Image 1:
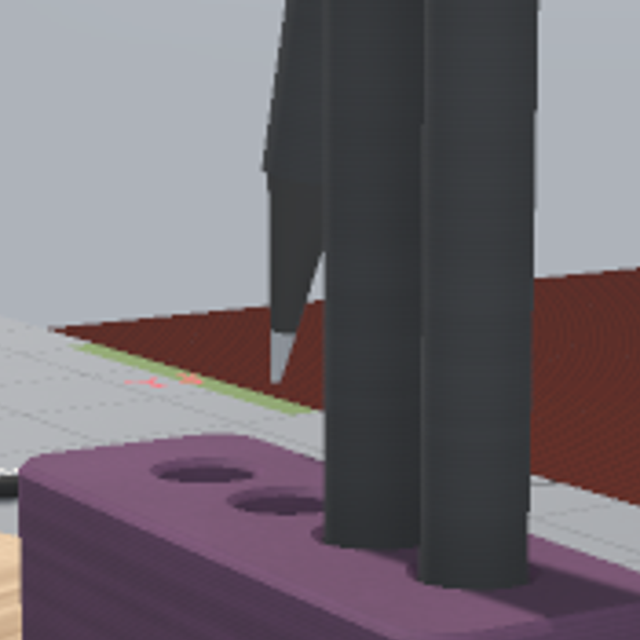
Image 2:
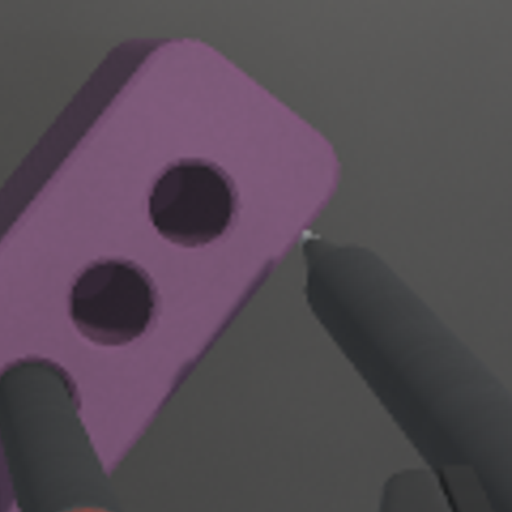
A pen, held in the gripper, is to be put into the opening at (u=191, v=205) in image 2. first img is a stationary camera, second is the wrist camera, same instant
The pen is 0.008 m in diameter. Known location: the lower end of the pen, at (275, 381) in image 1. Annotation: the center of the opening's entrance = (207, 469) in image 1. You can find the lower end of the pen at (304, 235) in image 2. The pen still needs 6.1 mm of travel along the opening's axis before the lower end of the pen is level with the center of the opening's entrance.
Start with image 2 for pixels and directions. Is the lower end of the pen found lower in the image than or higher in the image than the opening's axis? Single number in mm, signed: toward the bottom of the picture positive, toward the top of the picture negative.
2.4
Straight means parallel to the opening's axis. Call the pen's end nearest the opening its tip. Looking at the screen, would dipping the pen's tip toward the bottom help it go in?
Yes
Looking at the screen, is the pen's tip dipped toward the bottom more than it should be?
No
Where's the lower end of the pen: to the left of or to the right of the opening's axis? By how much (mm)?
Right, 10.5 mm
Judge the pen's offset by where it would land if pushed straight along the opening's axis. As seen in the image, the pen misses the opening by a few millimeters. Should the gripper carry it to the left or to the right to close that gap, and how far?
To the left, 10.5 mm
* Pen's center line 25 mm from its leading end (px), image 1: (316, 106)
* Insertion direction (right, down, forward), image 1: [0.00, 0.98, 0.22]
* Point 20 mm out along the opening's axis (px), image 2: (224, 225)
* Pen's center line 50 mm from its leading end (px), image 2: (450, 406)
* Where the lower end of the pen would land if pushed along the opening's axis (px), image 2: (291, 228)
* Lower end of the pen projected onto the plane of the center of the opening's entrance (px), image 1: (276, 447)
